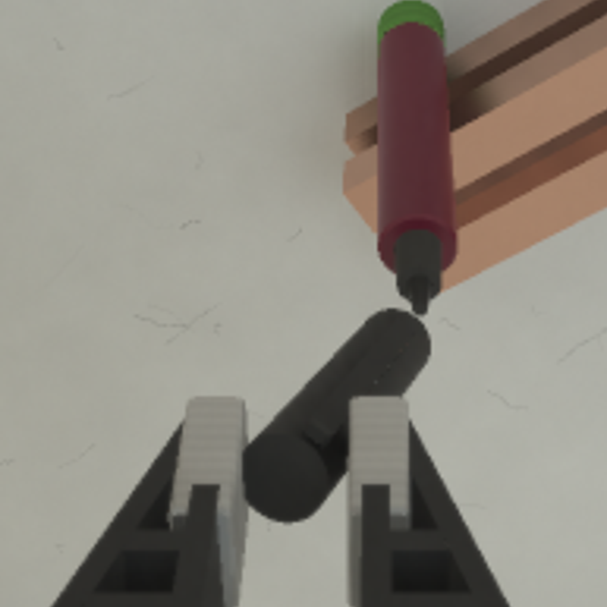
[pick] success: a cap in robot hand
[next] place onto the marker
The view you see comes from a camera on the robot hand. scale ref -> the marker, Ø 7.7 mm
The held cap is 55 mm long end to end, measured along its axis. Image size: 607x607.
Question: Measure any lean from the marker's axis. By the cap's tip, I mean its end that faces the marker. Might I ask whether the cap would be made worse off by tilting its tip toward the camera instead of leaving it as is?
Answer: No

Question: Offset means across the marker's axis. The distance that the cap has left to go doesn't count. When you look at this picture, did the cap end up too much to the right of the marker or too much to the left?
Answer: left

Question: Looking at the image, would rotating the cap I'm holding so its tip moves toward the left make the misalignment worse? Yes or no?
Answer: No

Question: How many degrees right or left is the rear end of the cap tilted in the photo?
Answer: 13° left.

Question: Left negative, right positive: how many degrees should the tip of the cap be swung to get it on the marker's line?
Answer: -13°

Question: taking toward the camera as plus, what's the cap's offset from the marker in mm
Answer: +1.4 mm
